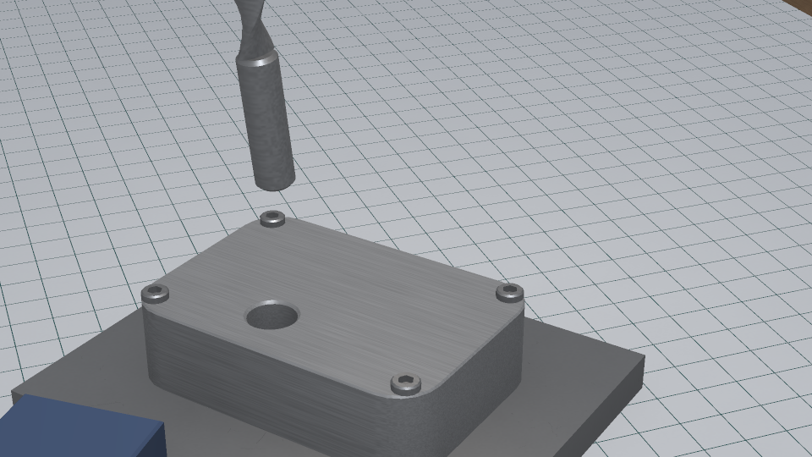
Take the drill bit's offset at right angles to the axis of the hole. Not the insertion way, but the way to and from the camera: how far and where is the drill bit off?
8.5 mm too far from the camera

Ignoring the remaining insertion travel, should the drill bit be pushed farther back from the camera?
No.

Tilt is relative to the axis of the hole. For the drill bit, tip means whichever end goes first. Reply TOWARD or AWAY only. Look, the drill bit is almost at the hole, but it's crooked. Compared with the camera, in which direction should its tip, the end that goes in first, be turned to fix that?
TOWARD

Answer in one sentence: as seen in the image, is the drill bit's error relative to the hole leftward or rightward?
Its error is rightward.

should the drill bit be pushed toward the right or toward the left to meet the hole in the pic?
toward the left

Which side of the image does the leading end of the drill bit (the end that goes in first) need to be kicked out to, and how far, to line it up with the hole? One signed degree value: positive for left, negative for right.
5°

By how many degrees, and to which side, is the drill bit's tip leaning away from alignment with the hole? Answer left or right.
5 degrees, right

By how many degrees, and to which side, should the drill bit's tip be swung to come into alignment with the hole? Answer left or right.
5 degrees, left
